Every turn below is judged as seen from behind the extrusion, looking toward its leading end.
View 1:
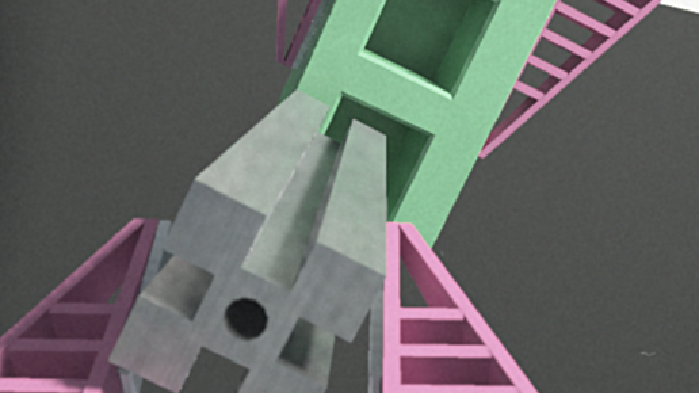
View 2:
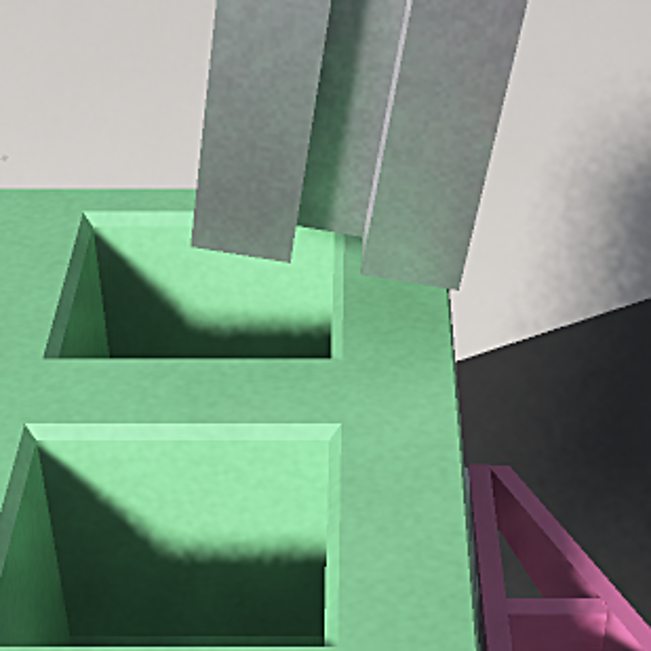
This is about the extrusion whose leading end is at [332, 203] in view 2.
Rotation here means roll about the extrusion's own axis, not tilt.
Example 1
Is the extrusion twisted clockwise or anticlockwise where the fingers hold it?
clockwise
